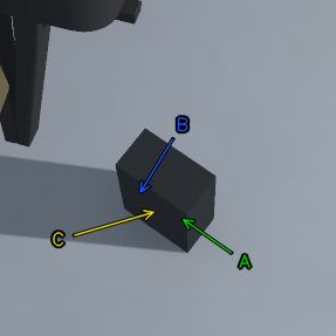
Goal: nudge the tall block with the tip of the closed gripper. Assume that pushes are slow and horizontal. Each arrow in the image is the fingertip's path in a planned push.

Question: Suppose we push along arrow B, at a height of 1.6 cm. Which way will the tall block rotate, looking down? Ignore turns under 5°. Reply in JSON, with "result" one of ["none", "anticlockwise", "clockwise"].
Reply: {"result": "anticlockwise"}
